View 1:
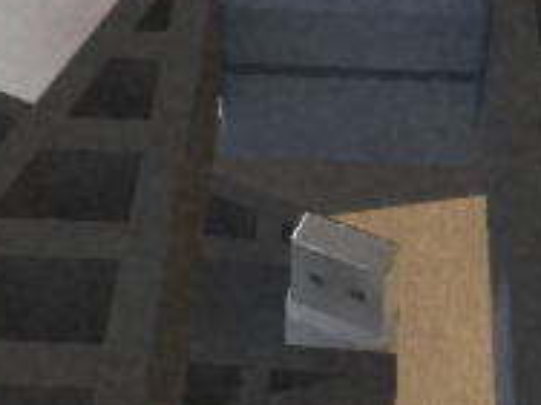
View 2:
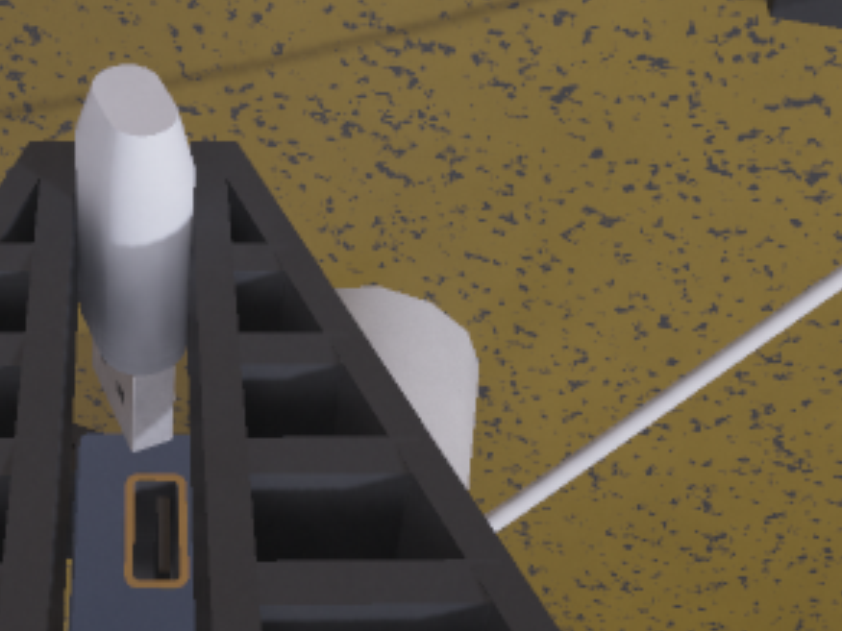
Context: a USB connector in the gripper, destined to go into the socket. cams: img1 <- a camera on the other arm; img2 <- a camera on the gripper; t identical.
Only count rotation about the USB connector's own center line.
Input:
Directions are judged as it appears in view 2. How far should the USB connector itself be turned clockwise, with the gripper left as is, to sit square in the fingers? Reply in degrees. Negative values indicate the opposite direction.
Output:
21

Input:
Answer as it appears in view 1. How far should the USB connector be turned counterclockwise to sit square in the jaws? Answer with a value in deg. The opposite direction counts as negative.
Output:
21

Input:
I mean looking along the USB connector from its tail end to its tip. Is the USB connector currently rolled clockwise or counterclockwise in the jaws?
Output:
Counterclockwise

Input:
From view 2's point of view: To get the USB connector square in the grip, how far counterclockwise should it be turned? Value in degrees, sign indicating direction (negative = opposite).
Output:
-21
